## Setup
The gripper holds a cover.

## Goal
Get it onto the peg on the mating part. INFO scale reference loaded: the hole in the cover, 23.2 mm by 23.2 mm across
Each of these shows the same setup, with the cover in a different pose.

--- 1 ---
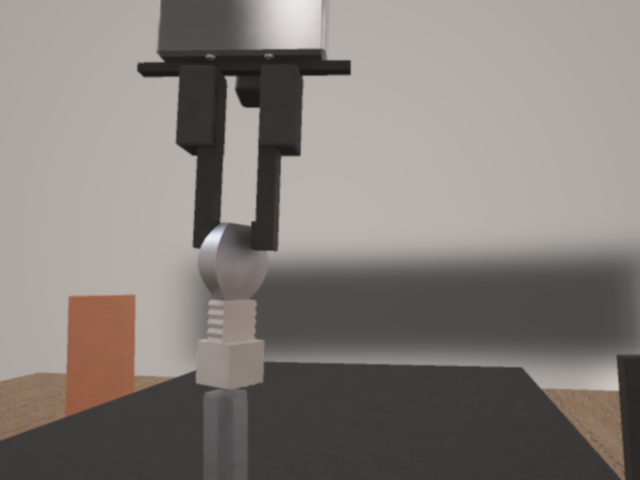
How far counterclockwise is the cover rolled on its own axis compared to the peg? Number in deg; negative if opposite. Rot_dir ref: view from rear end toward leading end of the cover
0
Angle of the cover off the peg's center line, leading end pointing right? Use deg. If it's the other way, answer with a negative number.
-3
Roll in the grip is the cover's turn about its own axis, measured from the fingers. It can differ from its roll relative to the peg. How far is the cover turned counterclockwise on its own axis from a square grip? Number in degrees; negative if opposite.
-29
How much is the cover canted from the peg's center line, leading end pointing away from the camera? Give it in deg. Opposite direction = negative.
1
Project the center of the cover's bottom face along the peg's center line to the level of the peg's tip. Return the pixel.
[229, 393]

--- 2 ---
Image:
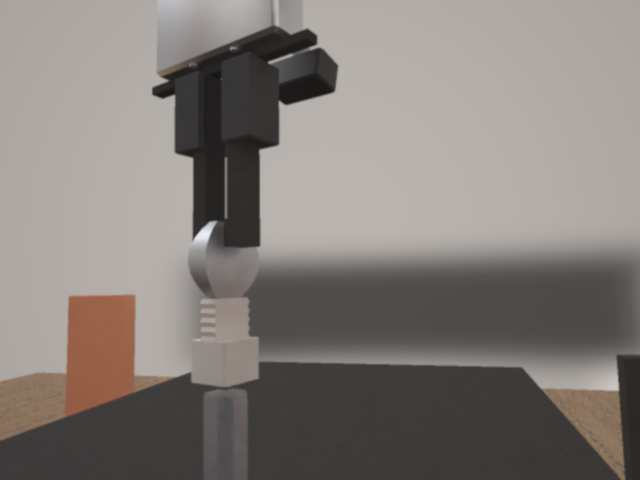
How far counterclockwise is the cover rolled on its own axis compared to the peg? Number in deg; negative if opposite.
0
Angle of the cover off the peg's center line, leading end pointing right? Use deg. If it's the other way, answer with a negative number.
0
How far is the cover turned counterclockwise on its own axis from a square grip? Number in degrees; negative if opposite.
0
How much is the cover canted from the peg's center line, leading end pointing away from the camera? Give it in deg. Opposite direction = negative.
0
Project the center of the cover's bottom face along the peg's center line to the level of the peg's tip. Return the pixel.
[225, 393]

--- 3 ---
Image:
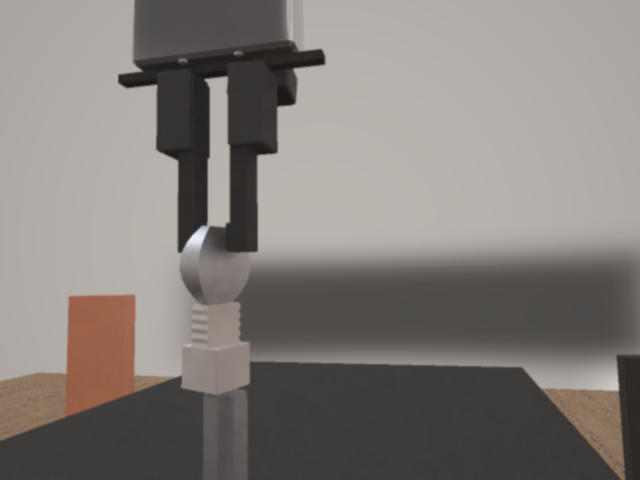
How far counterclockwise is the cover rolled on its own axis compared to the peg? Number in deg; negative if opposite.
4
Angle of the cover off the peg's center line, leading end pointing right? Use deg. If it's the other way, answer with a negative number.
-1
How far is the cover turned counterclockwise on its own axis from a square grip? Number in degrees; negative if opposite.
-18
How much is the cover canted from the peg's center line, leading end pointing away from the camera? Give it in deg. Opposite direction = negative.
3
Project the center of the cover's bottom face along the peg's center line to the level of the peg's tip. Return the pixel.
[216, 393]

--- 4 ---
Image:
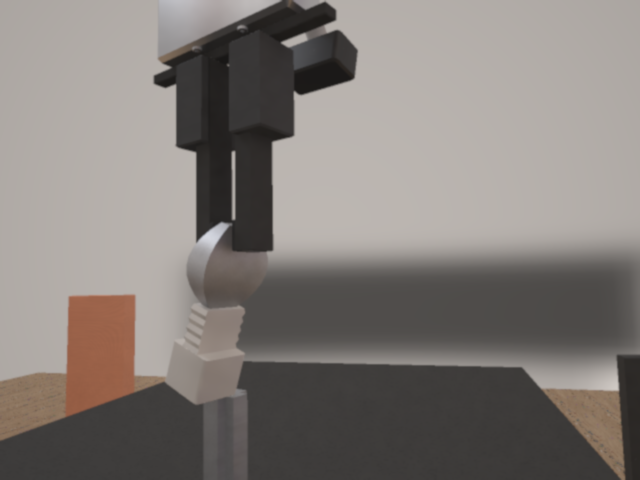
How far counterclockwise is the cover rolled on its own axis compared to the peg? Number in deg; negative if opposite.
-2
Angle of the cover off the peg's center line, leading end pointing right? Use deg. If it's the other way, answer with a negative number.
-13
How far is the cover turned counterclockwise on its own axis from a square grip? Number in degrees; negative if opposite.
0
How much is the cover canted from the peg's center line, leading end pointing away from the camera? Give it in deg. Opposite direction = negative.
15
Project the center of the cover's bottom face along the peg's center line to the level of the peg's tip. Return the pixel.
[200, 400]

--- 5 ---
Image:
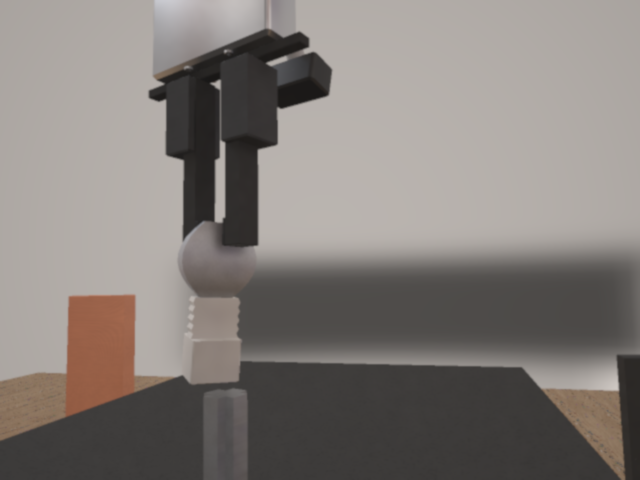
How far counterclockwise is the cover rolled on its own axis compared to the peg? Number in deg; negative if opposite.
-29
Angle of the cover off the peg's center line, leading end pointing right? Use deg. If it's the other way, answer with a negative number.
-4
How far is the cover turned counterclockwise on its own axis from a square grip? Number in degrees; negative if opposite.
-29
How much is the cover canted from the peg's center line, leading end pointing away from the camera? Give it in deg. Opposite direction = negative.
4
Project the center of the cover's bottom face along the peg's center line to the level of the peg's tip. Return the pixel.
[209, 391]

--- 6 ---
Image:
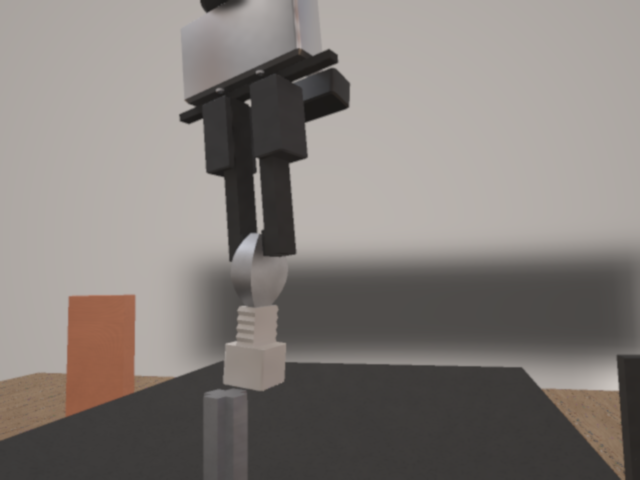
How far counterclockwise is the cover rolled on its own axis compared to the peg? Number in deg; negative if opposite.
10
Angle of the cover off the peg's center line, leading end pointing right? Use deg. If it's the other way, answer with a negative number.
-4
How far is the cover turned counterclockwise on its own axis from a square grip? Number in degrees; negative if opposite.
10
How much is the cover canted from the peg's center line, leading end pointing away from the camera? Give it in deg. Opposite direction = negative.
4
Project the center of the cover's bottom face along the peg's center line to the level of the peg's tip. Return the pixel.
[254, 385]

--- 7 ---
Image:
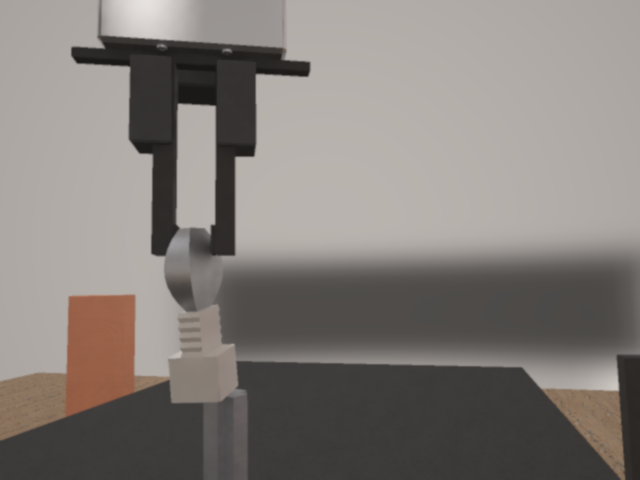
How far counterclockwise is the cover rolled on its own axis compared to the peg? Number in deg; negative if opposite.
24
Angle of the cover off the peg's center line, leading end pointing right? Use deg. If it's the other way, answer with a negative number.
5
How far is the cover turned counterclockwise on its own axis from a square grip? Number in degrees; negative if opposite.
-20
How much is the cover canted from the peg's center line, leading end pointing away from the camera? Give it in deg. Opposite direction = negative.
4
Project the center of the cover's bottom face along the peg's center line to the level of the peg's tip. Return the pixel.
[206, 398]

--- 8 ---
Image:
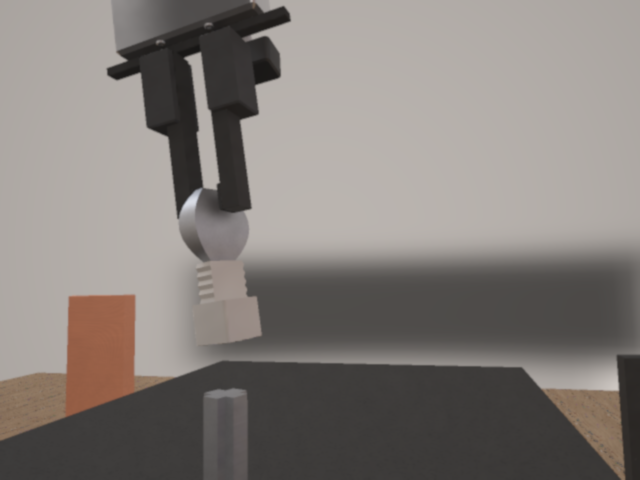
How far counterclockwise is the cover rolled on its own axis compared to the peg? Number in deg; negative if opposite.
0
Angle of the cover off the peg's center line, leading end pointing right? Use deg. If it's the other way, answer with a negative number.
7
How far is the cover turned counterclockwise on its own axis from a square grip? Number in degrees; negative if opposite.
-16
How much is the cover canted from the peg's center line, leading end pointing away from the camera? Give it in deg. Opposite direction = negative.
-3
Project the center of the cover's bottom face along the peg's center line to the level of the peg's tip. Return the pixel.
[229, 391]
